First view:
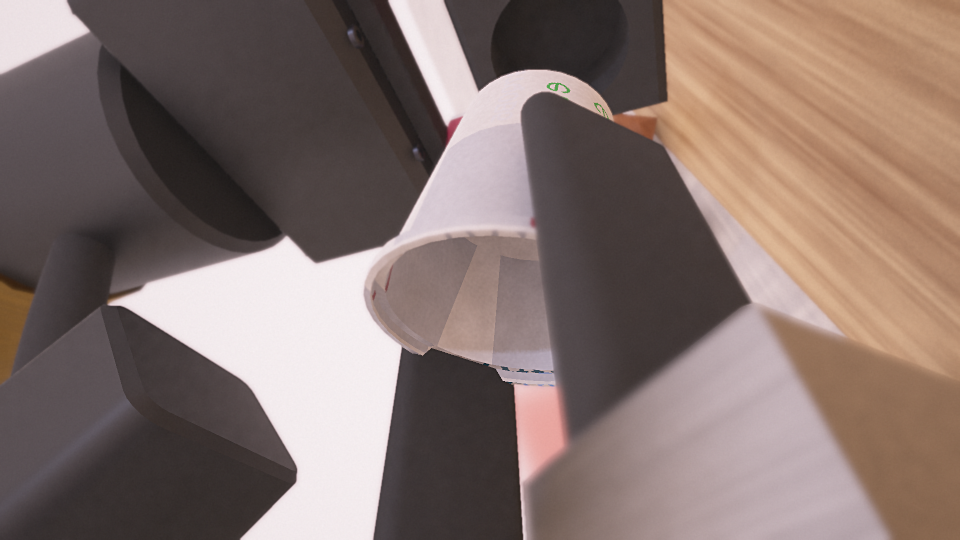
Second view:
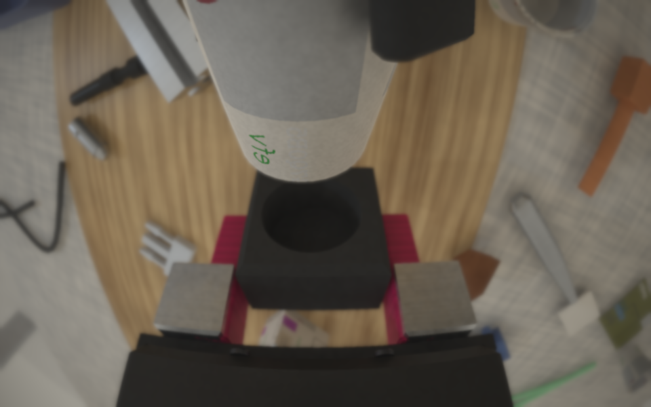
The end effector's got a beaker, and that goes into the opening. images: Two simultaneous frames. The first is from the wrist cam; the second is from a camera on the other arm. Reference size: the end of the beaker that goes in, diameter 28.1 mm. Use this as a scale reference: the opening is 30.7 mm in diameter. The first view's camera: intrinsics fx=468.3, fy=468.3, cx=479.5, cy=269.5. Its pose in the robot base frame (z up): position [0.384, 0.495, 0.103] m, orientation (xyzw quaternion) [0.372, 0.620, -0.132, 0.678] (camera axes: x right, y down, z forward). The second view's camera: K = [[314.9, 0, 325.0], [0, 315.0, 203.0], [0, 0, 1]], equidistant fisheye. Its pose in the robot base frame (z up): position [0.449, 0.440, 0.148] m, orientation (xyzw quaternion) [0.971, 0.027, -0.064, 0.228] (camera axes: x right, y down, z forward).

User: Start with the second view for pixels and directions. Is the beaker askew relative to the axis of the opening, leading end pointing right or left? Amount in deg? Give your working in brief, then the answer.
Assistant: Leading end at (303, 134)
20 mm back along its center line: (302, 52)
If it were straight, that would be at (298, 48)
The difference has a component of 3.4 px right
At about 5.41 px/mm, that's 3.4 / 5.41 = 0.6 mm
Its back end leans asin(0.6 / 20) = 2° that way, so its leading end points left
So: 2° left
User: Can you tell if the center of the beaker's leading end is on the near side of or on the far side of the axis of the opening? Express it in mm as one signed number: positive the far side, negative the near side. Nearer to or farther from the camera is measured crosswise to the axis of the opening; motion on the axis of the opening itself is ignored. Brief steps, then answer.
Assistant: The second view: leading end at (303, 134), opening at (311, 210)
The first view: leading end at (536, 139), opening at (558, 50)
Let g be the gap along the axis, d the offset away from the second view's camera, and s the offset to the right in the second view
s ≈ -0.9 mm
In the second view it looks 17.1 mm out along the axis: 0.67 g + 0.75 d + 0.01 s = 17.1
In the first view it looks -5.4 mm across the axis (right is positive): 0.98 d + 0.2 s = -5.4
Solving: g = 31.5 mm, d = -5.3 mm
So: -5.3
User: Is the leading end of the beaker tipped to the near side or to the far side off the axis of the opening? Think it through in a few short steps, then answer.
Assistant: Leading end at (303, 134)
20 mm back along its center line: (302, 52)
If it were straight, that would be at (298, 48)
The difference has a component of 3.9 px to the near side
At about 1.7 px/mm, that's 3.9 / 1.7 = 2.3 mm
Its back end leans asin(2.3 / 20) = 7° that way, so its leading end points to the far side
So: Far side
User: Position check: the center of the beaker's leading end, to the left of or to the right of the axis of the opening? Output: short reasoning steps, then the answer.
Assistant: Leading end at (303, 134), opening at (311, 210)
Gap along the axis ≈ 31.6 mm
Pushed straight in, it lands at (309, 224)
Its miss has a component of 2.9 px left
Scale that way ≈ 3.36 px/mm
Offset = 2.9 / 3.36 = 0.9 mm
So: Left
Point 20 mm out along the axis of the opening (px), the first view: (563, 99)
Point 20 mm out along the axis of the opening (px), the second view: (308, 159)
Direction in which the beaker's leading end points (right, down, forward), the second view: [-0.03, 0.60, 0.80]
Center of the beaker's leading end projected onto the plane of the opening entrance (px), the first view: (534, 55)
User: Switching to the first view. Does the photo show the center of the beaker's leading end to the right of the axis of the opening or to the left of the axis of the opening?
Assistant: Left
